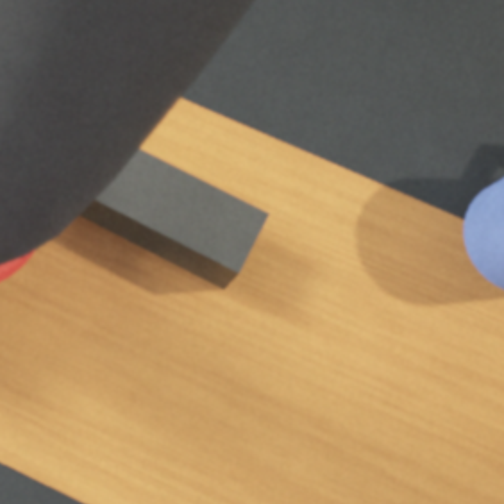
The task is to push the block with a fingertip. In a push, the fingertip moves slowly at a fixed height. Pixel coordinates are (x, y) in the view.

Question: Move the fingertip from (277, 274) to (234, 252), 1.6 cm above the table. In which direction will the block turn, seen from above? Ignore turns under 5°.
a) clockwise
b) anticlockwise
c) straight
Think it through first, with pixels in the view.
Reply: In the view, it goes mostly left.
The center of mass is at (159, 210).
The push's line passes through the center of mass.
Pushing left, through the center of mass, slides it with almost no turn.
Answer: c
